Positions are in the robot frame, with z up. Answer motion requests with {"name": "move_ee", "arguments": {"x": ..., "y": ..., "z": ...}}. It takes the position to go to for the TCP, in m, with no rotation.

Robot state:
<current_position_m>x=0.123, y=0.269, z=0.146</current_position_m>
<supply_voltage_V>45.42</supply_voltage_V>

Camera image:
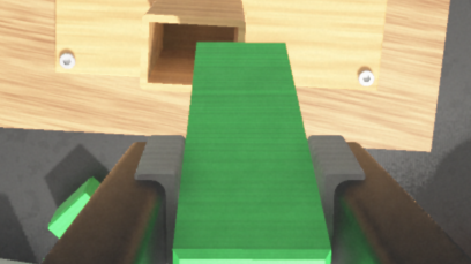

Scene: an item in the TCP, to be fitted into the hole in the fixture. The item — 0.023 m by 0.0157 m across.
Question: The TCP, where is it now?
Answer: x=0.123, y=0.269, z=0.146
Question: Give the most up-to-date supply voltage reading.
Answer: 45.42 V
